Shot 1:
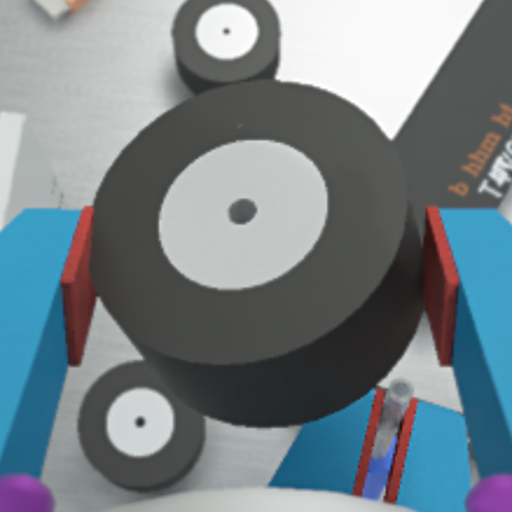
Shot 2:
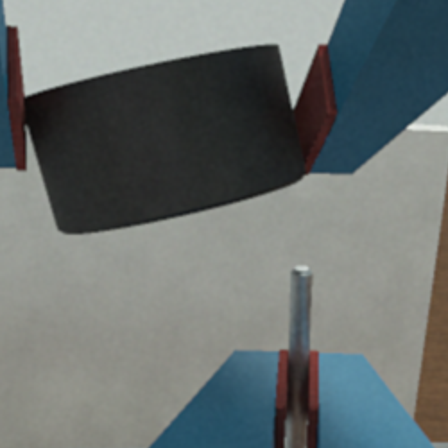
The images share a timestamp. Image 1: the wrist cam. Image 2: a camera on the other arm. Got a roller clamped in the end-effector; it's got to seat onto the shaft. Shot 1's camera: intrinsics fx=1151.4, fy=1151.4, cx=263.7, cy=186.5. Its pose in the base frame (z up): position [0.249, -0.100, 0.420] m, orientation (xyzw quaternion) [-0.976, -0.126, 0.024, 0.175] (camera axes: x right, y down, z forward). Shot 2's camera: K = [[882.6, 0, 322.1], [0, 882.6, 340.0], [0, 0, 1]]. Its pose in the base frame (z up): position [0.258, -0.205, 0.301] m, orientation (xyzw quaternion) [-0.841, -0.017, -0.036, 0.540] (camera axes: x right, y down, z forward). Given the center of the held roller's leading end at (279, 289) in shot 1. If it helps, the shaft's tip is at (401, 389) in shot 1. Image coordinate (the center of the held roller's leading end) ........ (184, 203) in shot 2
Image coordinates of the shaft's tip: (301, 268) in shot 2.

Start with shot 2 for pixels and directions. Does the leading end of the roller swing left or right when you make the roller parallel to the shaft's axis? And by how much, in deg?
Left, 14 deg

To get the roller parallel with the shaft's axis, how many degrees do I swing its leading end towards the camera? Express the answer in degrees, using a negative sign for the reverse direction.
-11

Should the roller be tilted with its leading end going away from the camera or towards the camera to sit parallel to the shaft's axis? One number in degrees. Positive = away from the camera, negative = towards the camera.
+11

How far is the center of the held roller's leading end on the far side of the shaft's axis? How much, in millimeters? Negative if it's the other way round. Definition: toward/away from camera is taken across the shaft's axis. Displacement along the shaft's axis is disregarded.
+10

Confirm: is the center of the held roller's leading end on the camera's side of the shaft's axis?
No

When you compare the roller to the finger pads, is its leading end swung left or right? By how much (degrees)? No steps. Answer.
Right, 14 deg
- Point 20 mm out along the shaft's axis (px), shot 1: (412, 361)
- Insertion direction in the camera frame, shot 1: [0.04, 0.35, 0.94]
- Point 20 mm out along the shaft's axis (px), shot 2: (305, 149)
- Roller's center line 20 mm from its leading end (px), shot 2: (154, 85)
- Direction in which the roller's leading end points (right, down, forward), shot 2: [0.21, 0.94, 0.26]
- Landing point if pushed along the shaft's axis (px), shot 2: (185, 247)
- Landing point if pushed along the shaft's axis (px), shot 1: (281, 303)

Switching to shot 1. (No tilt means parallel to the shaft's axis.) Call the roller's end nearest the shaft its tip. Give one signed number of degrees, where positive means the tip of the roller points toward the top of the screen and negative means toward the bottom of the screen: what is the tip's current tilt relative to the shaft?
-13

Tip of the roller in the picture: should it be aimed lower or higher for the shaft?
higher
